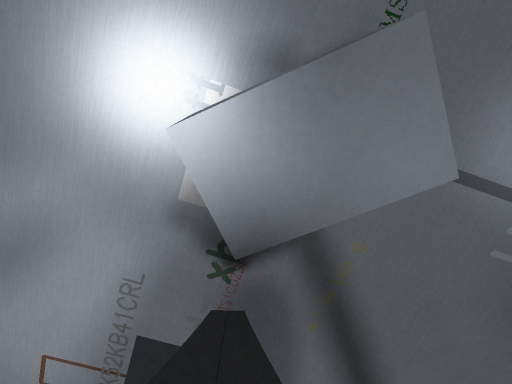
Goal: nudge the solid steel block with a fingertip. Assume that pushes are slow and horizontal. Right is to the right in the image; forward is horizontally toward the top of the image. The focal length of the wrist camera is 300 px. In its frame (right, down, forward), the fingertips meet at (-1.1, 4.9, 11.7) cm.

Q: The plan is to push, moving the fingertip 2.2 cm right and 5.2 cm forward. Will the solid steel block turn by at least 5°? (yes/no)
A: yes
